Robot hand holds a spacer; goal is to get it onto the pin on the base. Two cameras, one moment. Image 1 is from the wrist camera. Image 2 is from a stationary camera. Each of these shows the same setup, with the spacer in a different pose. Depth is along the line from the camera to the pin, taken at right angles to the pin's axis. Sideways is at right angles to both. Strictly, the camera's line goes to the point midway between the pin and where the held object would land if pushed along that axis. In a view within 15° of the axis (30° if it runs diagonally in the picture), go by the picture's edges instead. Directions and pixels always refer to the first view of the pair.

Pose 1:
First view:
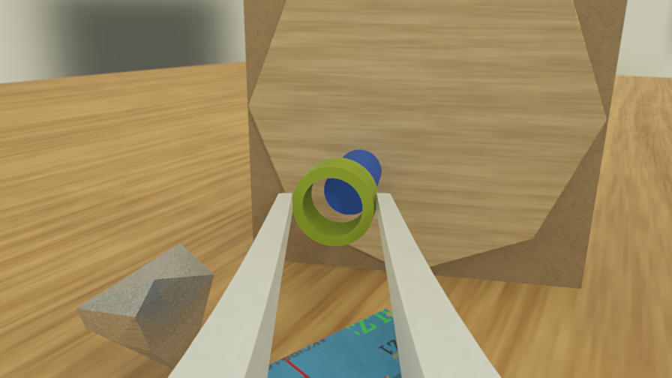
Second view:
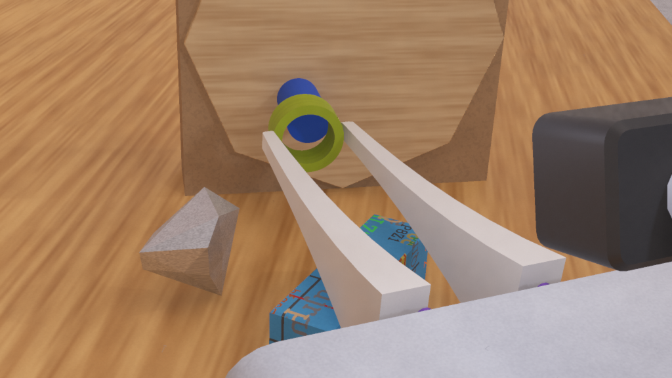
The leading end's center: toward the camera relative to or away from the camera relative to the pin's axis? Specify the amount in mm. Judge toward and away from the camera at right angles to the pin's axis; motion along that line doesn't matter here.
Away, 2.0 mm

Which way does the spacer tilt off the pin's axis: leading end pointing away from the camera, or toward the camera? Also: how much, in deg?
0°

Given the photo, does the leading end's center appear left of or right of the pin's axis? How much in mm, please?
Left, 1.9 mm

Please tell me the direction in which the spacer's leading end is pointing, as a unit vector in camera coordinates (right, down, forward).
[0.19, -0.28, 0.94]

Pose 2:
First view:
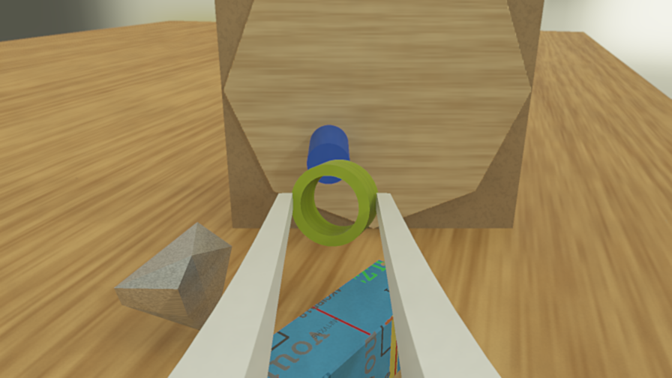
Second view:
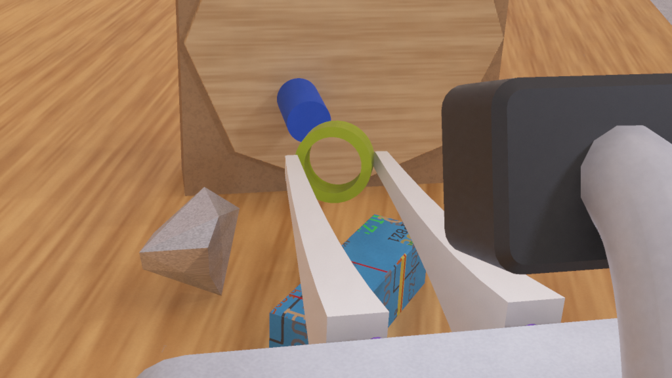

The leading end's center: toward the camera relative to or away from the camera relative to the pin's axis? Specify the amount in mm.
Away, 1.4 mm

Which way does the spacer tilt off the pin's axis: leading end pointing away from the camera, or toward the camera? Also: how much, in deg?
Away, 11°

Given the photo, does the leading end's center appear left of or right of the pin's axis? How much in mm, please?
Right, 4.5 mm

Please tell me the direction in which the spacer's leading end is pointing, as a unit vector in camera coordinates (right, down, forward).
[0.32, -0.17, 0.93]

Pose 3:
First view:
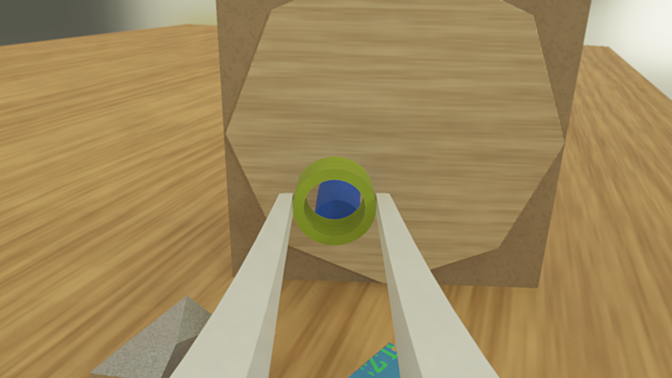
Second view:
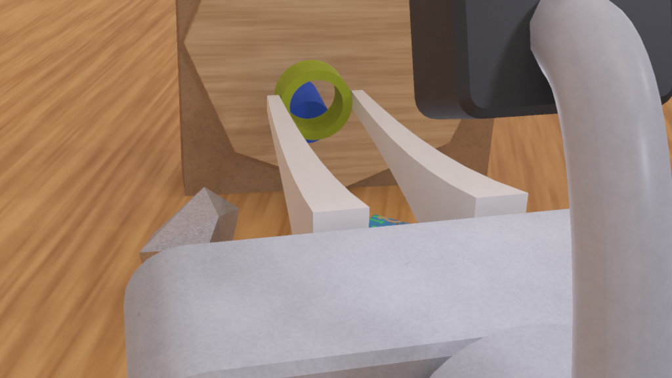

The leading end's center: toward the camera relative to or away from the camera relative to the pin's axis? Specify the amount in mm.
Toward, 12.5 mm

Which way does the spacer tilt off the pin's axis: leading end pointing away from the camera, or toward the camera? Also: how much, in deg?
0°

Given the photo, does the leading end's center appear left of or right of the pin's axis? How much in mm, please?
Left, 1.7 mm

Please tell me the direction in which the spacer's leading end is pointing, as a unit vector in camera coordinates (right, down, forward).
[0.00, -0.37, 0.93]

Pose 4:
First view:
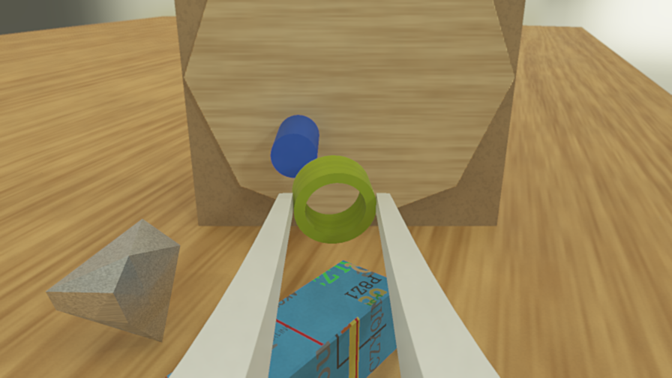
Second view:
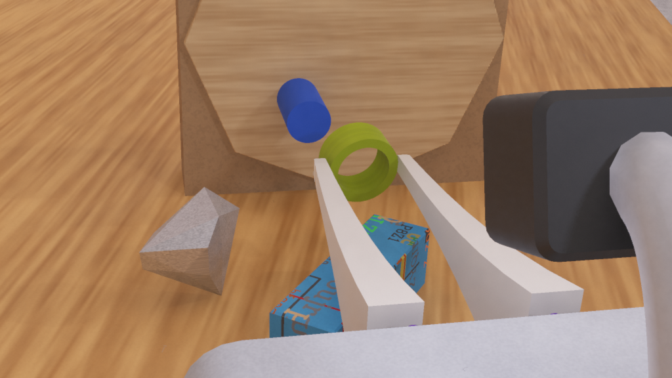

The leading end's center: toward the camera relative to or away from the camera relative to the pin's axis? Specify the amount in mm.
Away, 4.6 mm

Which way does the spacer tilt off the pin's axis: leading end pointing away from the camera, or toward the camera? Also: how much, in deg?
Toward, 7°

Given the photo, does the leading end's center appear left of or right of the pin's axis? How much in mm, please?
Right, 14.0 mm

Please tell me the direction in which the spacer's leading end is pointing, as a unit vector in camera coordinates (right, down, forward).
[-0.12, -0.49, 0.86]
